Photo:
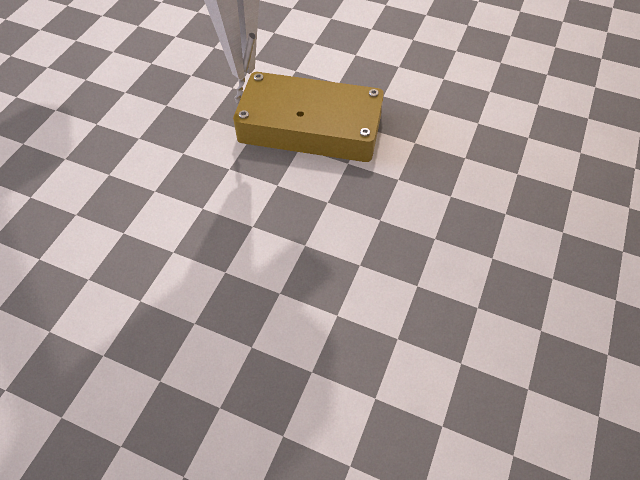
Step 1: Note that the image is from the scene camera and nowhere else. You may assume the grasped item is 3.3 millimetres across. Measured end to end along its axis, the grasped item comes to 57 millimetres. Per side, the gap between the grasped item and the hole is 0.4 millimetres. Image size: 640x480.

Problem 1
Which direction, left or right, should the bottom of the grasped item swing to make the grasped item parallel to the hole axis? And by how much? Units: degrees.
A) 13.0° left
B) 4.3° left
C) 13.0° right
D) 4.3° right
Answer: C

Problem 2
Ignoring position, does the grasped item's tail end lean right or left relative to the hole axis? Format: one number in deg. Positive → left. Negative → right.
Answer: -13.0

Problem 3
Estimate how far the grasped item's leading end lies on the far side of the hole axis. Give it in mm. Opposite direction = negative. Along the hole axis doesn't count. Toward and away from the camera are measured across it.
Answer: 7.8

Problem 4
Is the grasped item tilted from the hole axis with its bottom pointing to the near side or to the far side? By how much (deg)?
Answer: far side, 18.4°

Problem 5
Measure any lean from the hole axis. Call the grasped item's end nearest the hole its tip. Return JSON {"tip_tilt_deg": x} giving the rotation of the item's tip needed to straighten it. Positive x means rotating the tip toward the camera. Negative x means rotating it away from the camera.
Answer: {"tip_tilt_deg": 18.4}

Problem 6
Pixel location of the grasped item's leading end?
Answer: (236, 101)

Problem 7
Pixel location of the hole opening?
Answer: (300, 114)

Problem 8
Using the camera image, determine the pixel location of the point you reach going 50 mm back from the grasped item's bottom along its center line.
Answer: (249, 45)

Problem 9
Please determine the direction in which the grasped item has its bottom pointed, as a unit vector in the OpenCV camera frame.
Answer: [-0.26, 0.28, 0.93]

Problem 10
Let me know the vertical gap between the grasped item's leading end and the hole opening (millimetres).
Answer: 6.1 mm

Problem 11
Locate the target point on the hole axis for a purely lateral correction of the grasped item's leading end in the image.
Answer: (299, 105)

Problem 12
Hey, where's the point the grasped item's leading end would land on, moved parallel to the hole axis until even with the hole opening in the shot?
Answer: (238, 109)
